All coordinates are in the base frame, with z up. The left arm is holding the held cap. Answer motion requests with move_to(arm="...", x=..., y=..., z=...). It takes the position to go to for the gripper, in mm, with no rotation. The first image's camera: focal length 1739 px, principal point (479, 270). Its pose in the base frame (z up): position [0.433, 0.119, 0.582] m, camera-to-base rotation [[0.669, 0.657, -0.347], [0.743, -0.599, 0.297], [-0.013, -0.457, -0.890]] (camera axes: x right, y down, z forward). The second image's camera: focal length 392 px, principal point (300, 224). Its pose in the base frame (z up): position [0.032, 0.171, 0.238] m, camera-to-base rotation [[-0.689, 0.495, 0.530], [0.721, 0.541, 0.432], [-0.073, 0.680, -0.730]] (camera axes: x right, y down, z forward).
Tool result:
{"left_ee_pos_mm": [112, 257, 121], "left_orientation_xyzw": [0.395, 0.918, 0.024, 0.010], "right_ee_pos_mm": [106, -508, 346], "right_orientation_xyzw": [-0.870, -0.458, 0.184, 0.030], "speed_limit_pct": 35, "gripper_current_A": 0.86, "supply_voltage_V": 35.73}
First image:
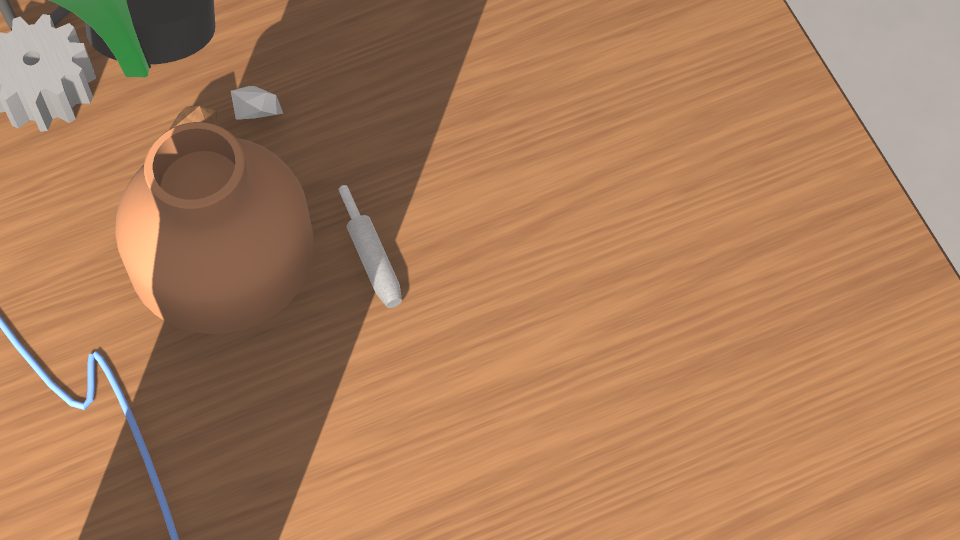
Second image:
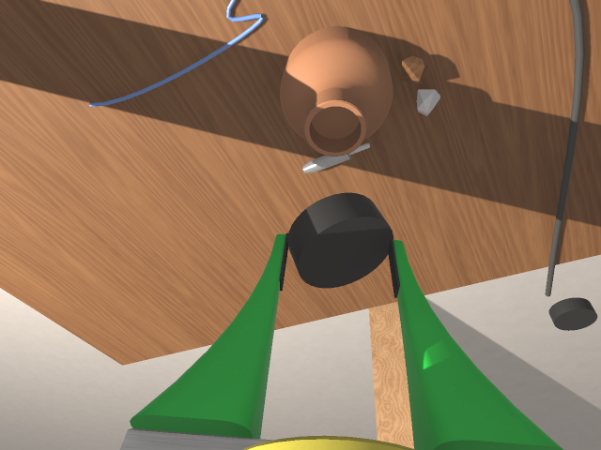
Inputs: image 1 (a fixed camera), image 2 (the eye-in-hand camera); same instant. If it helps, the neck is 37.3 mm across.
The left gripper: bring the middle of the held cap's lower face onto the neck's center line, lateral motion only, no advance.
move_to(arm="left", x=112, y=257, z=121)
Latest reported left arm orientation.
[0.395, 0.918, 0.024, 0.010]
